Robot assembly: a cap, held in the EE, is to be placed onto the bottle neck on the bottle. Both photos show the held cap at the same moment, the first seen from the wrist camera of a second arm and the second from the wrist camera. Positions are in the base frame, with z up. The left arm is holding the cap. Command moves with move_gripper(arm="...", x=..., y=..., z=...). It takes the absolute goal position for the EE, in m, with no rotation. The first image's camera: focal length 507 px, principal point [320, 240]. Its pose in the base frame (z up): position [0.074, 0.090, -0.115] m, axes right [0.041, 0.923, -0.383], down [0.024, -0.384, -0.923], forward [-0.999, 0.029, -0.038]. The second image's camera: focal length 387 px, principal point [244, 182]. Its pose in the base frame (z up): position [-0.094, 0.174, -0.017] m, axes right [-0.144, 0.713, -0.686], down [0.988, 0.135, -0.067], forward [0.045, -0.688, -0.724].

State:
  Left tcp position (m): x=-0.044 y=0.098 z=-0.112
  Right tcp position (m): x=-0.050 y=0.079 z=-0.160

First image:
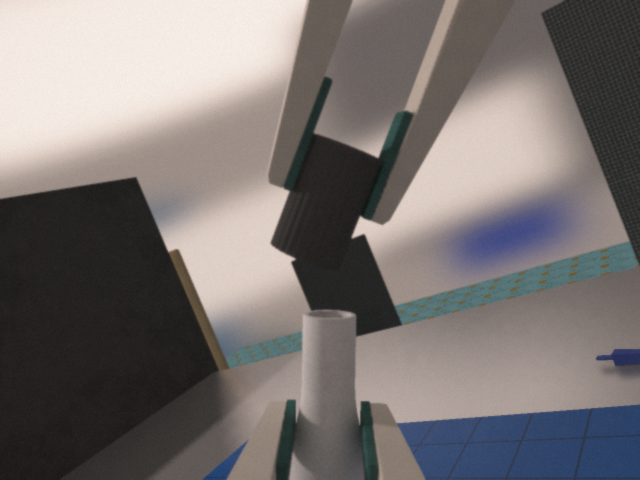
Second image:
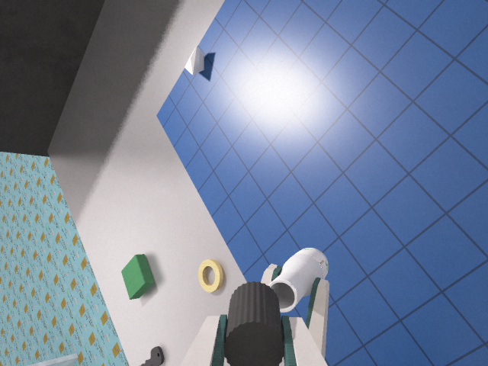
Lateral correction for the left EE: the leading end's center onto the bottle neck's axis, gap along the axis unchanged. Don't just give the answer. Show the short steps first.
Now at x=-0.044 y=0.098 z=-0.112
Move by x=-0.001 y=0.006 z=-0.002
x: -0.044 - 0.001 = -0.045
y: 0.098 + 0.006 = 0.104
z: -0.112 - 0.002 = -0.114
So: move_gripper(arm="left", x=-0.045, y=0.104, z=-0.114)

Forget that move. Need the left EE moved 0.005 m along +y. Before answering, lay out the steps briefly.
Now at x=-0.044 y=0.098 z=-0.112
Move by x=0.000 y=0.005 z=0.000
x: -0.044 + 0.000 = -0.044
y: 0.098 + 0.005 = 0.103
z: -0.112 + 0.000 = -0.112
So: move_gripper(arm="left", x=-0.044, y=0.103, z=-0.112)
